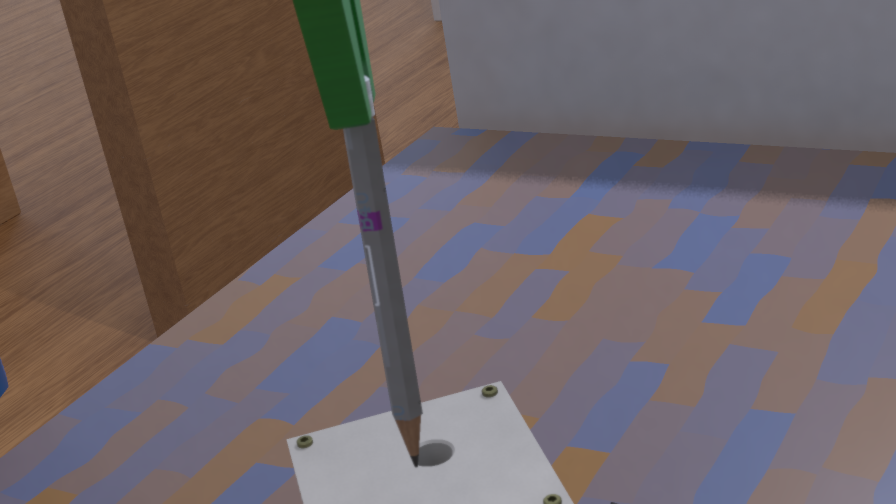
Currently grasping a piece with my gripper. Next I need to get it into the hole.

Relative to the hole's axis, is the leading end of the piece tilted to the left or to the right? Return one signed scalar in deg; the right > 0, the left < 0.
-2

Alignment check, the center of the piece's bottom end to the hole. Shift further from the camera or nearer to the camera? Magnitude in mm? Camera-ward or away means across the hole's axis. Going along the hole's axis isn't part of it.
further, 33 mm

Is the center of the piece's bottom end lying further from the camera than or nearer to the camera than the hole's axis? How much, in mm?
nearer, 33 mm

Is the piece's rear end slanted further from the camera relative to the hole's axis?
yes

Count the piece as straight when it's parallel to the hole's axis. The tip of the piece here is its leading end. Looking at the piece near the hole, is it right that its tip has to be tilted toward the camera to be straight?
No
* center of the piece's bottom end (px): (416, 466)
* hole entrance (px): (431, 452)
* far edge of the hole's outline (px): (429, 441)
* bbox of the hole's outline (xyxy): [411, 440, 452, 465]
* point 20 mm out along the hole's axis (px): (421, 399)
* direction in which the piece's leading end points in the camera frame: [0.14, 0.94, 0.30]
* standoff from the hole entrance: 19 mm
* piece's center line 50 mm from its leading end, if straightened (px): (386, 315)
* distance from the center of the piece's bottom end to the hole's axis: 33 mm
